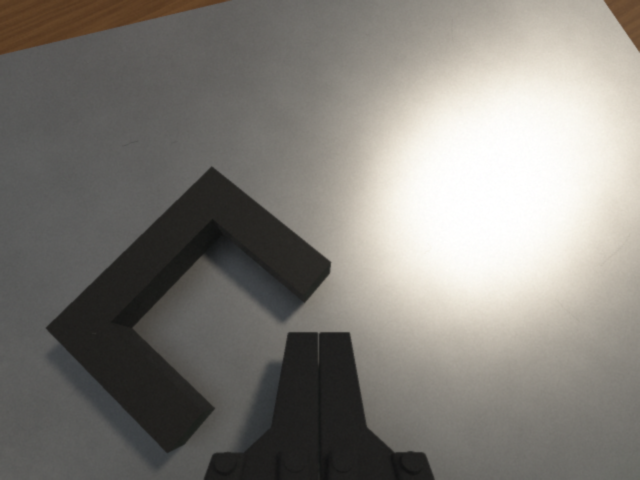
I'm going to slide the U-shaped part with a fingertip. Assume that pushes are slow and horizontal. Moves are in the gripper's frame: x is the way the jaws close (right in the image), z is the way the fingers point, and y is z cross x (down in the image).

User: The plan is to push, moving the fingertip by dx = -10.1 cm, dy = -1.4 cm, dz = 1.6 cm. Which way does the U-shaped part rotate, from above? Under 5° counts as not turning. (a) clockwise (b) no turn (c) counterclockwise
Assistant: a
